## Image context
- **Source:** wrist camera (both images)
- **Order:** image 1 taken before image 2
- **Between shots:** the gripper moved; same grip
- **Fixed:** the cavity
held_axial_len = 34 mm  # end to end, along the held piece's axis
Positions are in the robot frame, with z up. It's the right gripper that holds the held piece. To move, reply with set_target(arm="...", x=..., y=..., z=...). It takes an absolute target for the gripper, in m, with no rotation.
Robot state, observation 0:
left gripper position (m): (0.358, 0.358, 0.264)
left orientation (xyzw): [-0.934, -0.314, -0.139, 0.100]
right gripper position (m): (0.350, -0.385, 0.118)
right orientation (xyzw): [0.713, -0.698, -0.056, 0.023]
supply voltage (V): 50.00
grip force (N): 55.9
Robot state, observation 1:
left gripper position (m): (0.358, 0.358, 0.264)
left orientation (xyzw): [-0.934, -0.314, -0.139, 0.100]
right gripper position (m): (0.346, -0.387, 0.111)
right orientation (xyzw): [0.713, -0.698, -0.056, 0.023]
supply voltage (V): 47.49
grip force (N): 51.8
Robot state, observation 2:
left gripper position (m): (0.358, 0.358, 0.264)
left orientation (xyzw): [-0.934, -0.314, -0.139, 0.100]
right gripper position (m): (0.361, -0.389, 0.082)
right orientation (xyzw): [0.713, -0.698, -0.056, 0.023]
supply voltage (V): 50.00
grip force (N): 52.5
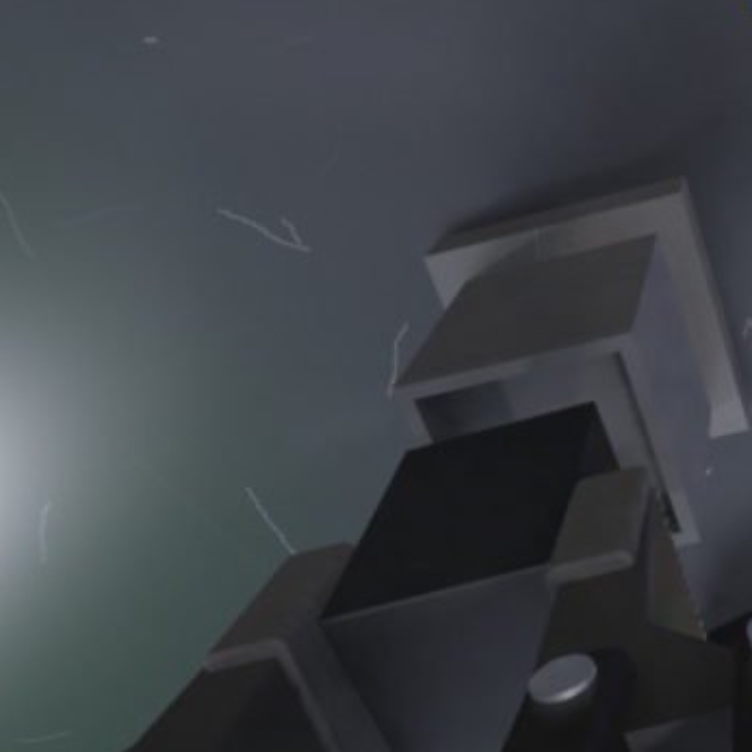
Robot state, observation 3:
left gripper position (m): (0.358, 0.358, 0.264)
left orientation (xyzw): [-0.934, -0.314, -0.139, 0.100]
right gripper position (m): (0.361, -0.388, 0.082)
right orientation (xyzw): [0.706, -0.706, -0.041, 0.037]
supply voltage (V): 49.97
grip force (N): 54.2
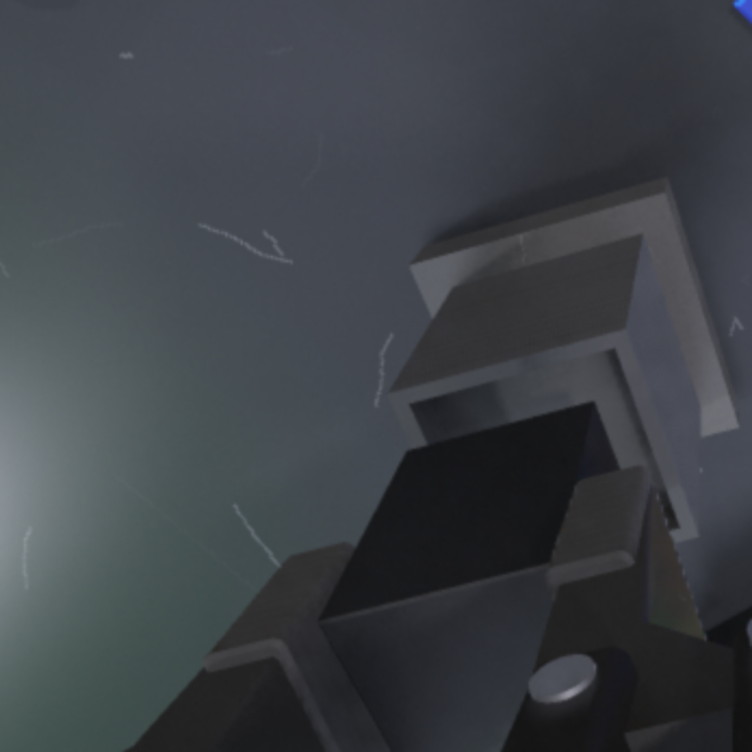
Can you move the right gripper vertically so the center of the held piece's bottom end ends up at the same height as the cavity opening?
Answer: set_target(arm="right", x=0.361, y=-0.388, z=0.072)
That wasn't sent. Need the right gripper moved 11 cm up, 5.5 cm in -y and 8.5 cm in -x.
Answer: set_target(arm="right", x=0.276, y=-0.443, z=0.192)
